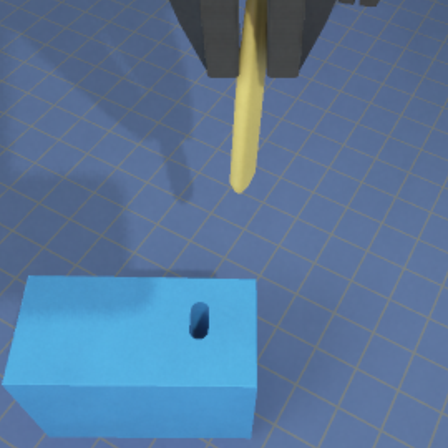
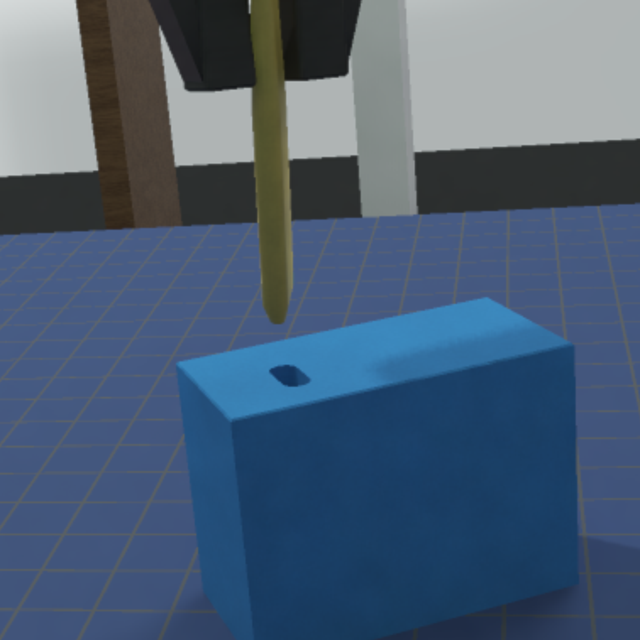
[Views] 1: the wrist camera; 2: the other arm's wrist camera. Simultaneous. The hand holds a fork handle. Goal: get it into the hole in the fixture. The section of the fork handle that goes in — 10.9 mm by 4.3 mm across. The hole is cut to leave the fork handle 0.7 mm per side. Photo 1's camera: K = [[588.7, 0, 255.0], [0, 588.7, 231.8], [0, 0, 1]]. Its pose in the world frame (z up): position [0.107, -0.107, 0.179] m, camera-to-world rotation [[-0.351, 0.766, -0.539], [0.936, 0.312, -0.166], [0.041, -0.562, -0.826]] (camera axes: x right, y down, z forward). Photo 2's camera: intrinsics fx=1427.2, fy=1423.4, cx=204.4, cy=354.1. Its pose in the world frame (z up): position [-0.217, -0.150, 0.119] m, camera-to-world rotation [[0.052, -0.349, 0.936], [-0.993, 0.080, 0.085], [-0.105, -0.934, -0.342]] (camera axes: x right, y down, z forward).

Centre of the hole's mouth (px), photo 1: [199, 320]
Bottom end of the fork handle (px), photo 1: [241, 187]
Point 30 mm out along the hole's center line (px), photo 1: [195, 268]
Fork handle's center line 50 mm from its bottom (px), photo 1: [256, 19]
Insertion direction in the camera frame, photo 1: [-0.04, 0.56, 0.83]
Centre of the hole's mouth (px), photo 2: [289, 375]
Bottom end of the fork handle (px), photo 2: [279, 313]
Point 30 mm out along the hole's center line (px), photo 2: [276, 225]
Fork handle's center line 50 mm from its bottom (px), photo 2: [265, 23]
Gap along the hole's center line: 24.1 mm
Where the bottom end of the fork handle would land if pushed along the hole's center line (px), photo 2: [291, 447]
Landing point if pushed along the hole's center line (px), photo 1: [240, 233]
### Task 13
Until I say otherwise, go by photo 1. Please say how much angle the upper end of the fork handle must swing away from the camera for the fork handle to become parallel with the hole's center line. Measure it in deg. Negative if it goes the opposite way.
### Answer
-14
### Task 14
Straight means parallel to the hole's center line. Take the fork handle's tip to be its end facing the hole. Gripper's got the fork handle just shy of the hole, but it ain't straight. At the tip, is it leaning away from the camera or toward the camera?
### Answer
Toward
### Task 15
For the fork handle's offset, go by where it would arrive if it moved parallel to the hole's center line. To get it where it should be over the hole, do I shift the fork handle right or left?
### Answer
left
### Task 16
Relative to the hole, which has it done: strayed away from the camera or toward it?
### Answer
away
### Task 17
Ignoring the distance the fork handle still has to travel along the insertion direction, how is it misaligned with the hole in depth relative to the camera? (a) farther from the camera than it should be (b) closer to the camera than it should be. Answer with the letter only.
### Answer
a
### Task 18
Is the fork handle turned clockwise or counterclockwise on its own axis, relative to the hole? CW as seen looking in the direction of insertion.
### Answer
Clockwise
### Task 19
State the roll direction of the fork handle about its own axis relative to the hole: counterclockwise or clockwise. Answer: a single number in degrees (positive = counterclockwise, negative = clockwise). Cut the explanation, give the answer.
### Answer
-28
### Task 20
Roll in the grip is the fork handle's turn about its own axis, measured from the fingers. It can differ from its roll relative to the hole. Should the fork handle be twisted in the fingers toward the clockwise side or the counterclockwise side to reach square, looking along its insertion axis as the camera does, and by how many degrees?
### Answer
the counterclockwise side, 27 degrees
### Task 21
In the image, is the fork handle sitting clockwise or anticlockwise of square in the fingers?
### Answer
clockwise
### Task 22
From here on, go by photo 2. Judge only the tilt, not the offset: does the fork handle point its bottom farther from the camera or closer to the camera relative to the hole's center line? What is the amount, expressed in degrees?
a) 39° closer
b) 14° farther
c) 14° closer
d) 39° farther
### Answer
b
